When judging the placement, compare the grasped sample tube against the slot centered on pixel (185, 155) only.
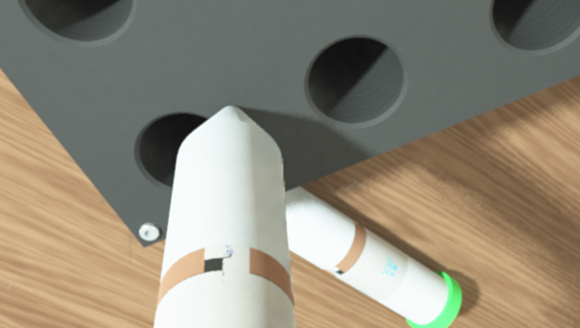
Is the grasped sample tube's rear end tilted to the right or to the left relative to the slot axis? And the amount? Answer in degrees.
Right, 1°
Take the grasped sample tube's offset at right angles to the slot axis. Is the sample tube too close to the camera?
Yes.
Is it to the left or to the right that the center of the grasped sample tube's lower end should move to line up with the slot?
Left
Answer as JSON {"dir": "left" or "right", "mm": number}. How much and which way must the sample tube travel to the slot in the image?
{"dir": "left", "mm": 11.8}
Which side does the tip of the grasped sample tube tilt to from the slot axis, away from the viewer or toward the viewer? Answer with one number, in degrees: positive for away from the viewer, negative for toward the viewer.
-1
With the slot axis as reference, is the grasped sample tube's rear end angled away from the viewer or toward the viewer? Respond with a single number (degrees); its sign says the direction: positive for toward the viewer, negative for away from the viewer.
-1
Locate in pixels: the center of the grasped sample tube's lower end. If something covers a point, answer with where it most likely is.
x=231, y=116
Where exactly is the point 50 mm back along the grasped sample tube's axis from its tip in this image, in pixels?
x=228, y=232
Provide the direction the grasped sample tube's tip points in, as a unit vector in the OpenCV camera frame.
[-0.09, -0.59, 0.80]
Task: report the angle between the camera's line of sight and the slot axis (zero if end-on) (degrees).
34°
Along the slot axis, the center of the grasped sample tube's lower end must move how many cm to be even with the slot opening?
0.16 cm
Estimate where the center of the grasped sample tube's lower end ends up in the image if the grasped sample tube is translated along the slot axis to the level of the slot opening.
x=231, y=113
